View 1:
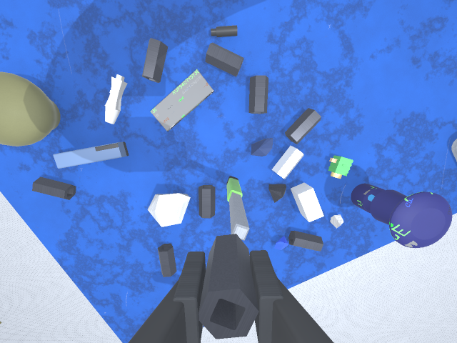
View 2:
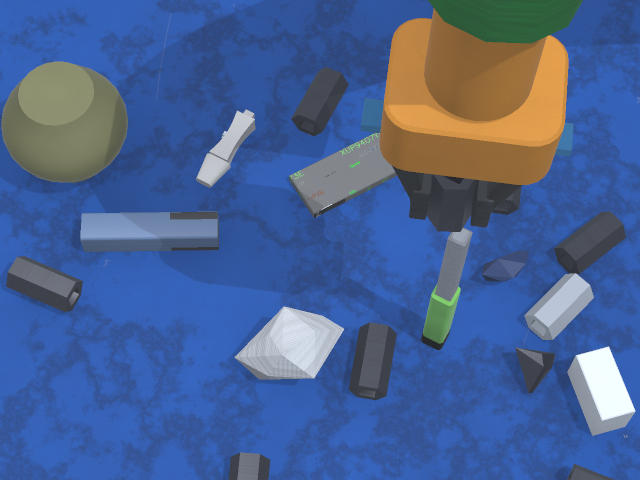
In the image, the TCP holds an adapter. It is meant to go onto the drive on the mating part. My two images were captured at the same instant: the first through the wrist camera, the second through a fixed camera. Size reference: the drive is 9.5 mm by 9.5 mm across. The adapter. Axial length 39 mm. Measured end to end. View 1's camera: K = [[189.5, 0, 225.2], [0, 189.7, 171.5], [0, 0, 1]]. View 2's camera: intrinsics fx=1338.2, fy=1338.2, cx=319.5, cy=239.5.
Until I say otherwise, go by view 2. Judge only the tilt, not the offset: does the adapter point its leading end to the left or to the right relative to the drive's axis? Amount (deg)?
right, 2°

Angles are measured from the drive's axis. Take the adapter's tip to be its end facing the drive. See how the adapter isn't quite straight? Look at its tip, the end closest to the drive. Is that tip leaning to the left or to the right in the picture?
Right

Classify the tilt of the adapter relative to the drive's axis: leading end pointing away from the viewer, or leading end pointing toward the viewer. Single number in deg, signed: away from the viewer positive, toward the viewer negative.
-2

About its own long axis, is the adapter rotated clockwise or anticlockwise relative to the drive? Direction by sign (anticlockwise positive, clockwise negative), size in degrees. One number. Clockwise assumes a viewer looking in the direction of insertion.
-2

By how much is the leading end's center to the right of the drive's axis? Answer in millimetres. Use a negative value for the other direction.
-7.8

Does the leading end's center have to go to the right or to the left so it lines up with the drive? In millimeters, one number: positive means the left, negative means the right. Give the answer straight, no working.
-7.8

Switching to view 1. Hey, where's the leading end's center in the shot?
(228, 250)

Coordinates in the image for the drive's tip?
(240, 233)

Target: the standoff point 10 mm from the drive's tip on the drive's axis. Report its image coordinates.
(241, 241)

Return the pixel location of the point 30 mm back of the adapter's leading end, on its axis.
(227, 293)

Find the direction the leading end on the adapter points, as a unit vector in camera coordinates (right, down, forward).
[0.03, -0.15, 0.99]

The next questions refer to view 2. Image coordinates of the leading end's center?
(448, 215)

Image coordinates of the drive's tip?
(460, 234)

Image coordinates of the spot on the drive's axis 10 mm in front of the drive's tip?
(462, 225)

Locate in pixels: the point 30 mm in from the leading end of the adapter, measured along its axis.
(453, 182)

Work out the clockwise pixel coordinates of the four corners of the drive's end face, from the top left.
(456, 224), (471, 231), (464, 244), (449, 237)

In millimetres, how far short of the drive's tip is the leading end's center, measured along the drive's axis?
18.5 mm

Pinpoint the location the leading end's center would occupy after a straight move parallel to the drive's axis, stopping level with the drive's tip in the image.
(444, 232)

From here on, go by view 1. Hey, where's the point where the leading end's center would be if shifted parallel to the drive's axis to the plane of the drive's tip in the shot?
(228, 233)

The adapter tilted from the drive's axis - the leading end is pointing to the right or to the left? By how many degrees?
right, 1°
